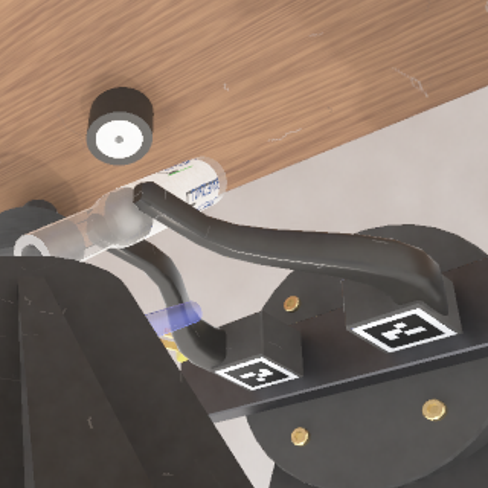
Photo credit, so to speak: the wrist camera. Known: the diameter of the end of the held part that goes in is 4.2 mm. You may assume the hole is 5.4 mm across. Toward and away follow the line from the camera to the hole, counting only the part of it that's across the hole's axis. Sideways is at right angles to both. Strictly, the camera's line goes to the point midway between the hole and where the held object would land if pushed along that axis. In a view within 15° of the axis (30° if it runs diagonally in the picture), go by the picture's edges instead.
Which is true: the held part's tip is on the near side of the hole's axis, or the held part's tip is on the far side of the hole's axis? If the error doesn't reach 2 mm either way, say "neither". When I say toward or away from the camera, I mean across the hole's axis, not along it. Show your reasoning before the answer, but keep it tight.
Tip at (193, 311), hole at (32, 258)
Gap along the axis ≈ 0.5 mm
Pushed straight in, it lands at (195, 310)
Its miss has a component of 116.5 px to the near side
Scale that way ≈ 4.53 px/mm
Offset = 116.5 / 4.53 = 25.7 mm
Final answer: near side
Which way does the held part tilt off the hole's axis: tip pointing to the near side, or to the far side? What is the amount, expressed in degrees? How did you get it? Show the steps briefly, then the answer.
Tip at (193, 311)
10 mm back along its center line: (146, 327)
If it were straight, that would be at (158, 335)
The difference has a component of 7.5 px to the far side
At about 5.43 px/mm, that's 7.5 / 5.43 = 1.4 mm
Its rear end leans asin(1.4 / 10) = 8° that way, so its tip points to the near side
Final answer: 8° to the near side
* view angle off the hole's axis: 46°
